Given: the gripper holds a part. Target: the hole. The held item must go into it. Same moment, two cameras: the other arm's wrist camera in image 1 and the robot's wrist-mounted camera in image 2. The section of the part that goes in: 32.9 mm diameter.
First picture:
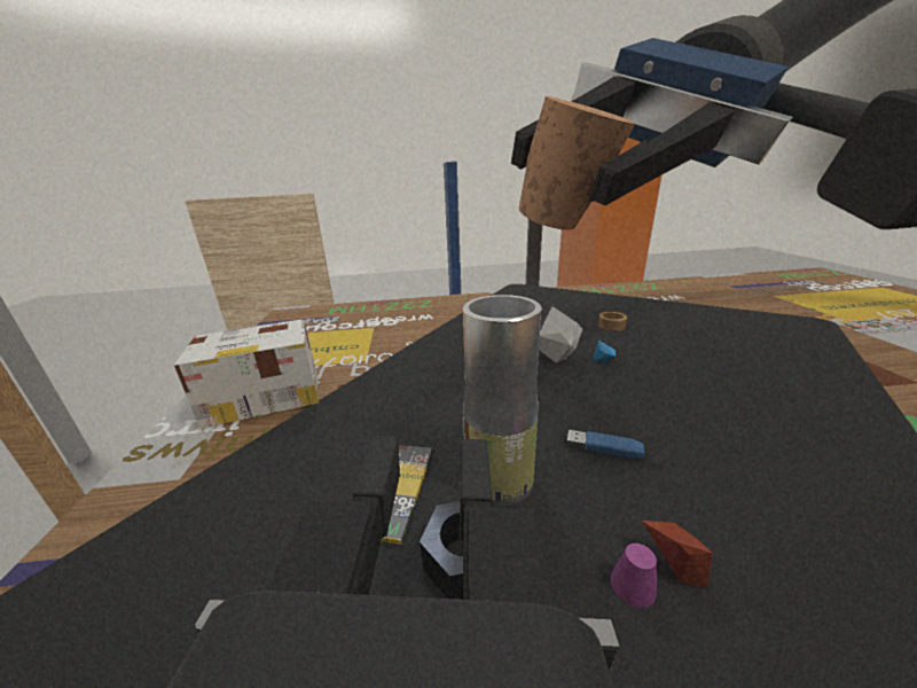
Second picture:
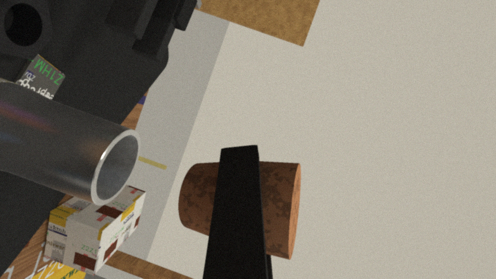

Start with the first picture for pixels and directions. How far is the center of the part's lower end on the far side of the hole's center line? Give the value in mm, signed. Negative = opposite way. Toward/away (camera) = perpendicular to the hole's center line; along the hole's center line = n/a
-0.2

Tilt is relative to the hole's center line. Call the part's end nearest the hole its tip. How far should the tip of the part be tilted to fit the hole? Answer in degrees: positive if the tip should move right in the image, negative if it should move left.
+17.8°

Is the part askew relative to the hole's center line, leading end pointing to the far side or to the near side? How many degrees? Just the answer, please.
Far side, 11.1°
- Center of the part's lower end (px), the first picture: (547, 216)
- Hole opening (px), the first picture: (501, 306)
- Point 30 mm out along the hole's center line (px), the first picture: (502, 245)
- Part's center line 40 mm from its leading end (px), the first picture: (587, 114)
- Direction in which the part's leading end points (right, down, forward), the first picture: [-0.22, 0.75, 0.62]
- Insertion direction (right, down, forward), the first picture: [0.05, 0.90, 0.43]
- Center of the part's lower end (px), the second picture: (195, 194)
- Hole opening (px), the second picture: (119, 167)
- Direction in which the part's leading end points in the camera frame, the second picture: [-0.96, -0.08, 0.28]
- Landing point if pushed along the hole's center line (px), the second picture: (100, 160)
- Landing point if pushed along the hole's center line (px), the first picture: (541, 307)
